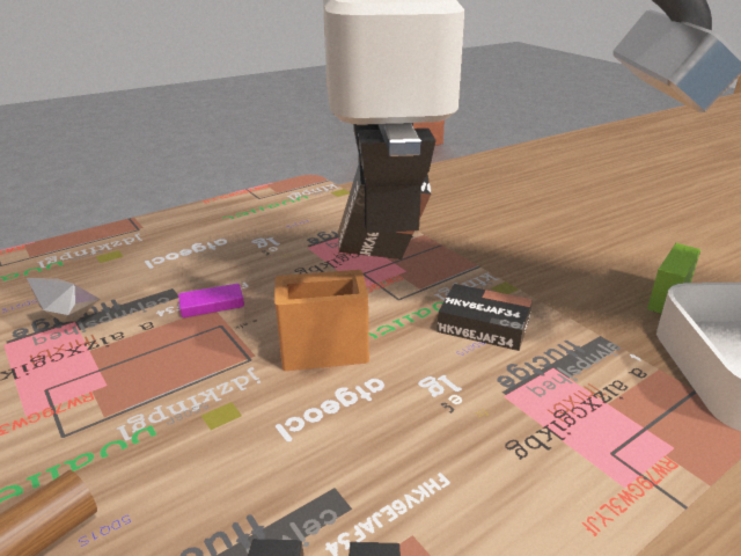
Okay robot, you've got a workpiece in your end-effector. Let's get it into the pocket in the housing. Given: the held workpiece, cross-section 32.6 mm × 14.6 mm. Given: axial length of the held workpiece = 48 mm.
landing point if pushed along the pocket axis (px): (370, 280)
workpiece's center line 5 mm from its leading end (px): (372, 238)
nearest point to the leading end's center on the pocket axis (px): (318, 250)
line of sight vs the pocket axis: 58°
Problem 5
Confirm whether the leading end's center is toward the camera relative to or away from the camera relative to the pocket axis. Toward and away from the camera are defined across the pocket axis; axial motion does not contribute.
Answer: away
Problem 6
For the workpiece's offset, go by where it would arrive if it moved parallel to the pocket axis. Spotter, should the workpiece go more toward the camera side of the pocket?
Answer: Yes
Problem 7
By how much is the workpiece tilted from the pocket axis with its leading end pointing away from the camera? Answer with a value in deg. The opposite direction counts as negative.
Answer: 22
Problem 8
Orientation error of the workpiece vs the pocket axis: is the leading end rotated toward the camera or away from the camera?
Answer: away
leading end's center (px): (369, 245)
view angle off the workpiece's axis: 42°
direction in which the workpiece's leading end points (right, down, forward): [-0.26, 0.60, 0.76]
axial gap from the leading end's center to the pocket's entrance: 2.1 cm
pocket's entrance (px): (320, 286)
